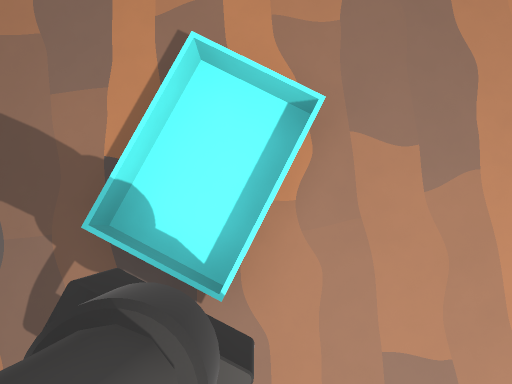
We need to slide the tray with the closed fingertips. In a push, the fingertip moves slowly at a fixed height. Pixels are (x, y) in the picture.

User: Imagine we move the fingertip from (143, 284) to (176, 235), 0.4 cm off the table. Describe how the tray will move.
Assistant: It slides along with almost no turn.
